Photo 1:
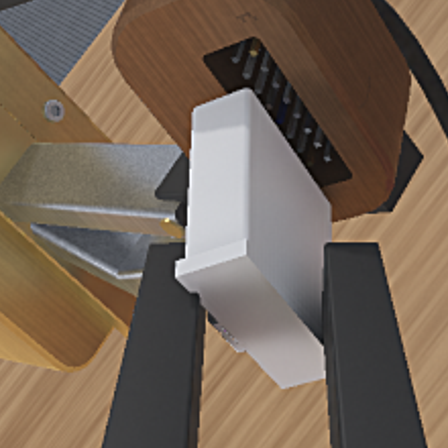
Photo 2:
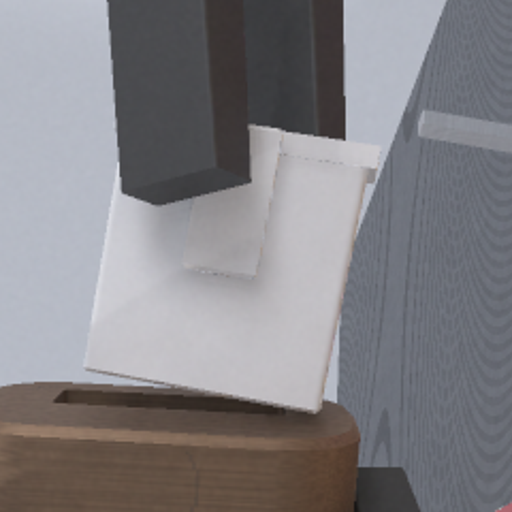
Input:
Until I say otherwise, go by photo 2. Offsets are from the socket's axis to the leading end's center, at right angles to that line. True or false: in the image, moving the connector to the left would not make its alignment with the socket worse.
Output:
True

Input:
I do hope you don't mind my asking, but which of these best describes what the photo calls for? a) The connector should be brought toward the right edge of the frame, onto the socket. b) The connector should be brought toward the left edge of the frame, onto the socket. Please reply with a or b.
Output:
b

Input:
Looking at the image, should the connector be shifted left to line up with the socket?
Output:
Yes

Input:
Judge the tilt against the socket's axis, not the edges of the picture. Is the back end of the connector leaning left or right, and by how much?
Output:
Right, 8°

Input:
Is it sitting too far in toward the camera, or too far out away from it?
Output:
Too far in toward the camera

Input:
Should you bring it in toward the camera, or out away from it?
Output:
Out away from it

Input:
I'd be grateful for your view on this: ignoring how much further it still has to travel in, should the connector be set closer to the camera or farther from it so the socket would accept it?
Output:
farther

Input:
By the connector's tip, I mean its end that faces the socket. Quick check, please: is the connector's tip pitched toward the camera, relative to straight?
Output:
Yes

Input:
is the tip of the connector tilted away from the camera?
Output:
no

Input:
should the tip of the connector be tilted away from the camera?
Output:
yes
